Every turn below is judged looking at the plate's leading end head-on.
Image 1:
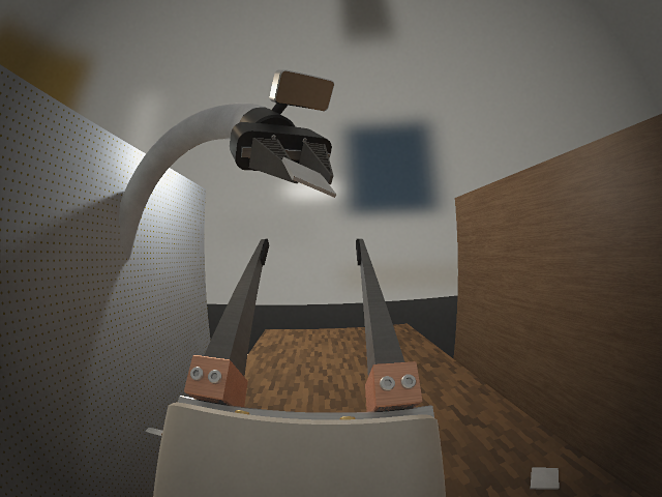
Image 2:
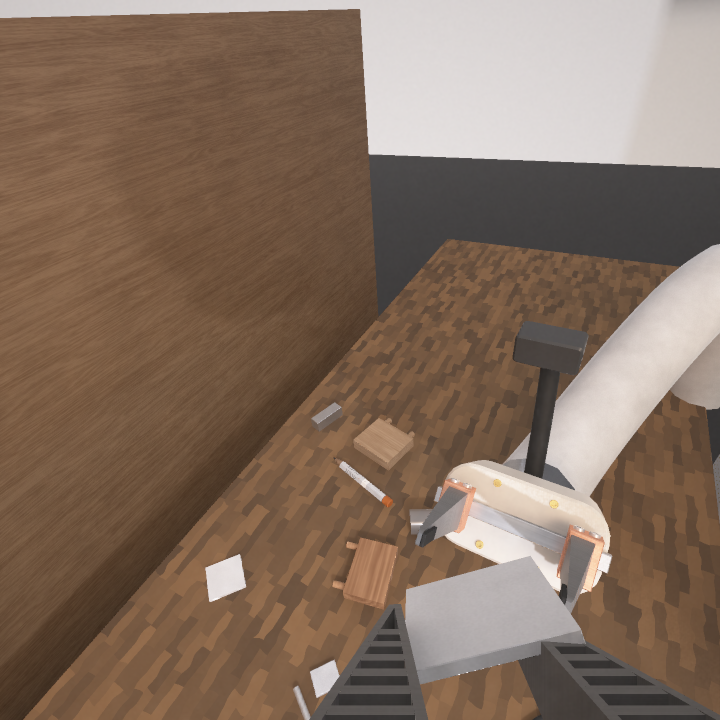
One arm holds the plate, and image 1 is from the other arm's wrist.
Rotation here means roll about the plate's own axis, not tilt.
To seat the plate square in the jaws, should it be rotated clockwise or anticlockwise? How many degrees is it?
17.8° anticlockwise
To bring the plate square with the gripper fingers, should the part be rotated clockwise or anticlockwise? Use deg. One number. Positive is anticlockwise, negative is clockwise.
+17.8
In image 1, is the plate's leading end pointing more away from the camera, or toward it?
toward
